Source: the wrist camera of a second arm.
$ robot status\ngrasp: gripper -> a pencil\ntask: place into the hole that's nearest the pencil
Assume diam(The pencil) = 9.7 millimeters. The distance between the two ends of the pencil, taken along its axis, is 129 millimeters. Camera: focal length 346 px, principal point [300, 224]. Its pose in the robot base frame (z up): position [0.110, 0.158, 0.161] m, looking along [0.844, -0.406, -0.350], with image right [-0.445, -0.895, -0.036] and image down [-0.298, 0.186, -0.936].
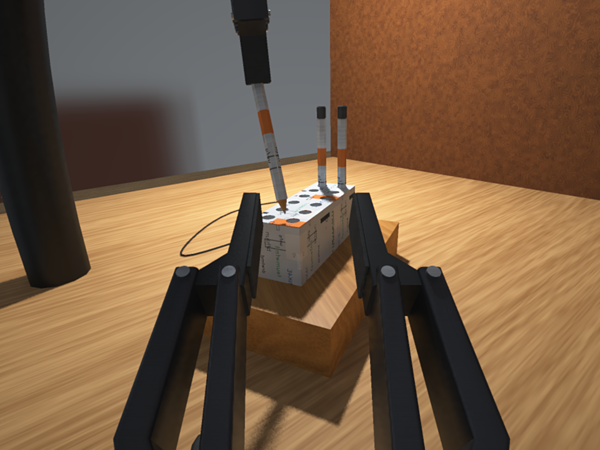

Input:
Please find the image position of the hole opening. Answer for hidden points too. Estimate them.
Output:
[292, 220]
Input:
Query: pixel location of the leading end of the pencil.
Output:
[285, 214]
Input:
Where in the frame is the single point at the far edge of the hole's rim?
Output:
[292, 218]
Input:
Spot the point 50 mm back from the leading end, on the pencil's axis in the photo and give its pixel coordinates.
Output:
[272, 154]
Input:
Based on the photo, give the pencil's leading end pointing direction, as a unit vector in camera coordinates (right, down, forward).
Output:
[0.21, 0.98, 0.03]
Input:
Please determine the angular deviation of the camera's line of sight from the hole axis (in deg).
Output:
70°
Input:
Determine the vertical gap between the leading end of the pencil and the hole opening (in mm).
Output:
6 mm
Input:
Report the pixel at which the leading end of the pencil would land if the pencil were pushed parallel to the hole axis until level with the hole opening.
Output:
[285, 221]
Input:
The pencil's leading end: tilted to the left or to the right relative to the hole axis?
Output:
Right
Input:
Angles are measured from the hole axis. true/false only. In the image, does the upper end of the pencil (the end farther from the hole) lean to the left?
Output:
true
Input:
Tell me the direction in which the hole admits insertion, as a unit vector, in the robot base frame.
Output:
[0.00, 0.00, -1.00]
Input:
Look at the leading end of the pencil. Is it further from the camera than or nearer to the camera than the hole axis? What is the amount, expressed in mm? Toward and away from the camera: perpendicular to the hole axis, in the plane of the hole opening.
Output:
Hard to tell from this view: probably between 8 mm nearer and 2 mm further. I'd look again from closer, or from another side.
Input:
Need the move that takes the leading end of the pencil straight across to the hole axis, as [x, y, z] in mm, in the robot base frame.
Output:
[-1.7, -6.0, 0.0]
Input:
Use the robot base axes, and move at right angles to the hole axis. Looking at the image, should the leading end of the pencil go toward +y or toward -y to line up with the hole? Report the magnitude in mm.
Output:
-y, 6 mm
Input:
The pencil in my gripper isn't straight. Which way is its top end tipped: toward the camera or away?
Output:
Away from the camera.
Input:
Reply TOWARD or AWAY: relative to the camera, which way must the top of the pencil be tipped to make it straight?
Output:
TOWARD
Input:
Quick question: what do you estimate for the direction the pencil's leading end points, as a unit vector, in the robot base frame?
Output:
[-0.36, -0.02, -0.93]
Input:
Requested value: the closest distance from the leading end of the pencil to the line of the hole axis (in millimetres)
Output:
6 mm
